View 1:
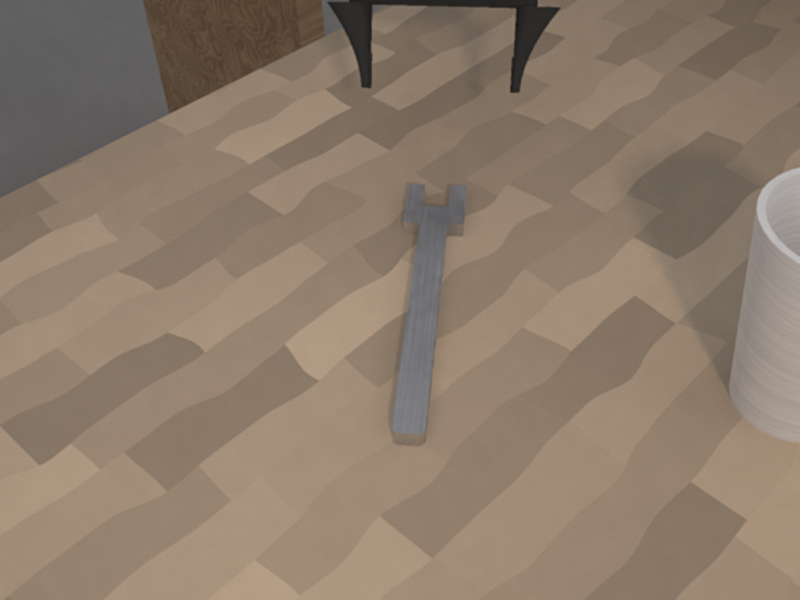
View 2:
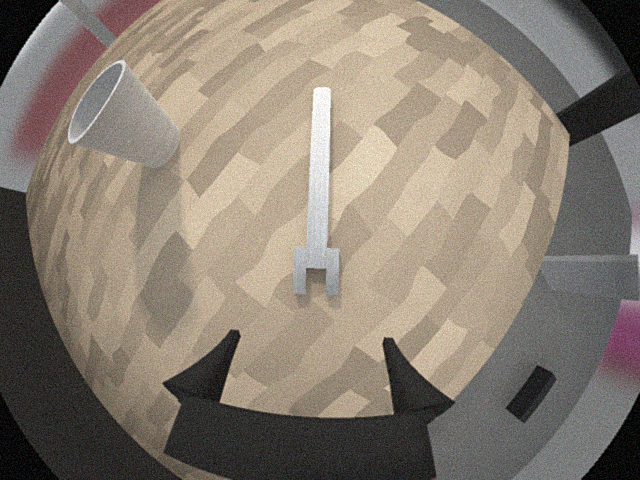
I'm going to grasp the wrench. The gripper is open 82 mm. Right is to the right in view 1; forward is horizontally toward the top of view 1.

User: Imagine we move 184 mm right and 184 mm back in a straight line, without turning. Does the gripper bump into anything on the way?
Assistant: Yes
